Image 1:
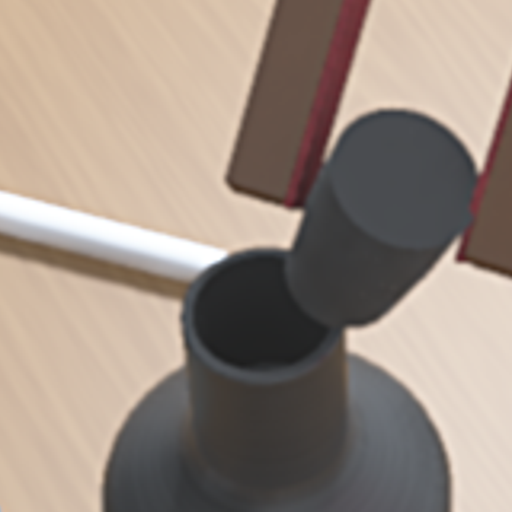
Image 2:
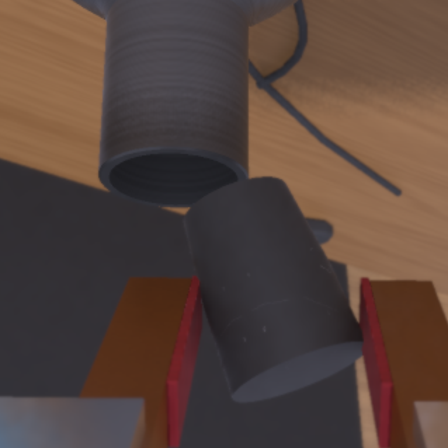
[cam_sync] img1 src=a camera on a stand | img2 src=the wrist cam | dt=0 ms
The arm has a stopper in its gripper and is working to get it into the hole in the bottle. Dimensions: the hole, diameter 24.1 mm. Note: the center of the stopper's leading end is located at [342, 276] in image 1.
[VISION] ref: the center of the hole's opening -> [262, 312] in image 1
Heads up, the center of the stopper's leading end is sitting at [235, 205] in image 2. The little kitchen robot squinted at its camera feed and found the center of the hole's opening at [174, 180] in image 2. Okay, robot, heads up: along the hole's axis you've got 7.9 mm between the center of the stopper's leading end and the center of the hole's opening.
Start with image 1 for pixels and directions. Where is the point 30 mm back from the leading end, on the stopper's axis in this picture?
[400, 186]
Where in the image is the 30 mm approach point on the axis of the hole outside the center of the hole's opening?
[254, 201]
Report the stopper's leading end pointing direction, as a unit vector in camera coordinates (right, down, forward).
[-0.22, 0.29, 0.93]
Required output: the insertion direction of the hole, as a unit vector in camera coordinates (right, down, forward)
[0.09, 0.43, 0.90]
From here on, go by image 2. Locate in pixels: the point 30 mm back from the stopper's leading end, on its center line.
[295, 358]
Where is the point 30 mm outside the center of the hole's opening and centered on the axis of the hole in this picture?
[169, 335]
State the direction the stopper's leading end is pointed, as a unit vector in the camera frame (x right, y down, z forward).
[-0.35, -0.87, 0.34]
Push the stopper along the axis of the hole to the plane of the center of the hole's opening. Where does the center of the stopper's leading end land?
[235, 165]
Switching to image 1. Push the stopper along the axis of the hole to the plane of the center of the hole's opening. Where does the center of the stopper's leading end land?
[343, 304]
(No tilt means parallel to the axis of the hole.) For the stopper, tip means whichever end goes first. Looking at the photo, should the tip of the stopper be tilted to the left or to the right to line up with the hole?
To the right.
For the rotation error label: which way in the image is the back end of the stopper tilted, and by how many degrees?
Right, 18°
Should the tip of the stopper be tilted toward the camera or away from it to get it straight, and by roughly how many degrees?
Toward the camera, 9°
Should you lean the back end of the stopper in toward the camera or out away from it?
away
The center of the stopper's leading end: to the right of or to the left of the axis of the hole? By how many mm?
right, 14 mm
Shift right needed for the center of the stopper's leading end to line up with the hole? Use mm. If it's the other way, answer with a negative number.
-14
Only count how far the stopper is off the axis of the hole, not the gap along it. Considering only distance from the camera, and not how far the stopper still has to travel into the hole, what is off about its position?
It is too far from the camera
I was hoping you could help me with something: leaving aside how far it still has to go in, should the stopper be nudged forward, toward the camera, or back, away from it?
forward
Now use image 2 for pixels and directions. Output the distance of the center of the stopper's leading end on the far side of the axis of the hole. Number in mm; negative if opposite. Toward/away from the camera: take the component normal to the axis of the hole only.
-8
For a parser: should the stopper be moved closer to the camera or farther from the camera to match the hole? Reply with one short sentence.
It should be moved farther from the camera.
